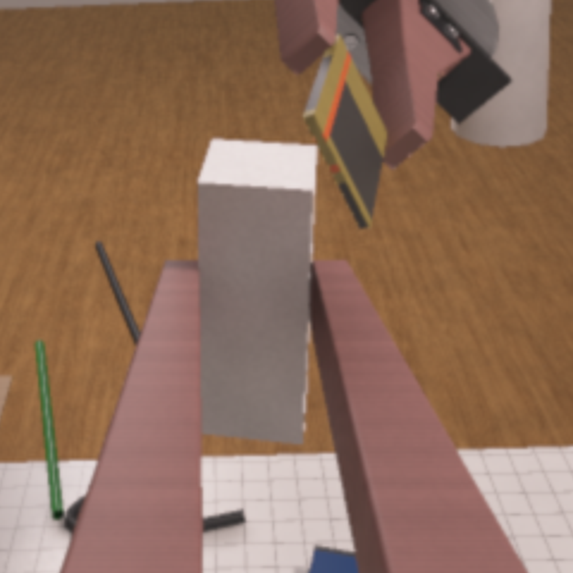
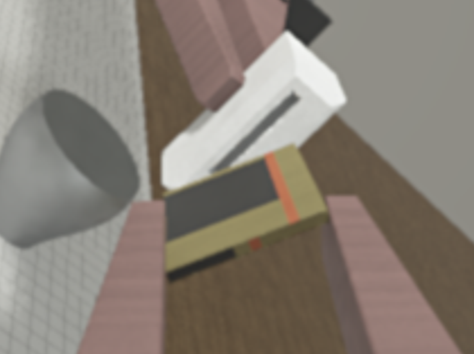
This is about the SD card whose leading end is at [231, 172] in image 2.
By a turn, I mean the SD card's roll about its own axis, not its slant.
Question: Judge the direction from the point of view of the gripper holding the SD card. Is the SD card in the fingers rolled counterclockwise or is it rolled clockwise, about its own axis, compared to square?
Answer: Counterclockwise

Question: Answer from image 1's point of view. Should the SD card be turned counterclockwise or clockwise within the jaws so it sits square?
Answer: Counterclockwise

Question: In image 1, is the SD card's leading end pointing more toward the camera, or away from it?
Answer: Toward

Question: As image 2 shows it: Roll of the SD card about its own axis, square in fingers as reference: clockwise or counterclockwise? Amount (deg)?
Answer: Counterclockwise, 20 deg

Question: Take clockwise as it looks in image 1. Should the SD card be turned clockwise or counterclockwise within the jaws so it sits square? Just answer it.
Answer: Counterclockwise
